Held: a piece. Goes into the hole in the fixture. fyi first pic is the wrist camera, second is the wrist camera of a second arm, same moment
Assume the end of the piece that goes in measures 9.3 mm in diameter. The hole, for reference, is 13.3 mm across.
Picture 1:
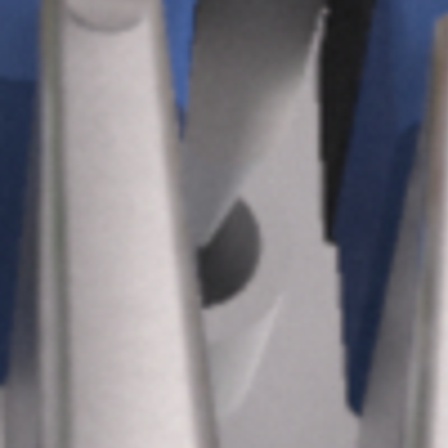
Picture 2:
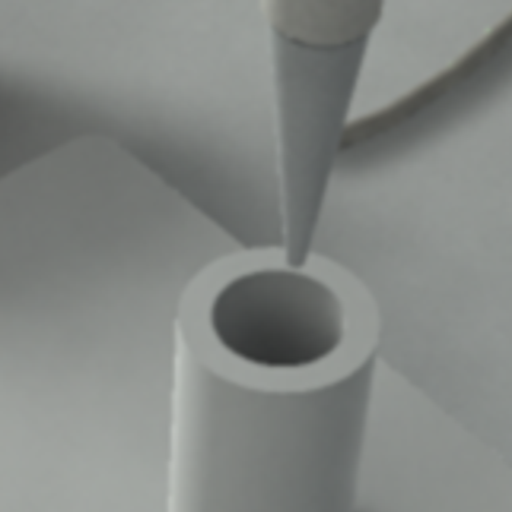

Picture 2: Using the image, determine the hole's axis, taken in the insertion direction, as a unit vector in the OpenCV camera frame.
[-0.05, 0.63, 0.78]
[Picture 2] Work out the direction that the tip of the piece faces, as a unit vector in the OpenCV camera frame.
[-0.05, 0.63, 0.78]
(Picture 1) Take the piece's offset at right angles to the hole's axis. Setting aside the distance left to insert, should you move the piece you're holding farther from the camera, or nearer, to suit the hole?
Farther
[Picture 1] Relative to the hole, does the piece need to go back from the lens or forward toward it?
Back from the lens, 1.8 mm.
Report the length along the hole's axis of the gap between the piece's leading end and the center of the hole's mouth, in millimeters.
6.6 mm
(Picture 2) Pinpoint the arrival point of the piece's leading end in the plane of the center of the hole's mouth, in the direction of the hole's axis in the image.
(290, 308)
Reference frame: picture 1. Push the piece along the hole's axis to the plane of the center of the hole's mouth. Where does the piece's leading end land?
(194, 259)
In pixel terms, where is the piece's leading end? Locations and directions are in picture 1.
(200, 236)
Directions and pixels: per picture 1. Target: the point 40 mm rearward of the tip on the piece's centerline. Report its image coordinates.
(241, 60)
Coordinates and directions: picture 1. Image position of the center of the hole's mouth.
(197, 242)
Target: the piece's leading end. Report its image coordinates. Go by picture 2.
(295, 261)
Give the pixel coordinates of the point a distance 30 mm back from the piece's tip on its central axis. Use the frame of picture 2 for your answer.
(320, 13)
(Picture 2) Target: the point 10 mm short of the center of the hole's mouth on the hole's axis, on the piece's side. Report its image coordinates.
(285, 244)
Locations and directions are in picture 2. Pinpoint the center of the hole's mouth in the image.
(278, 317)
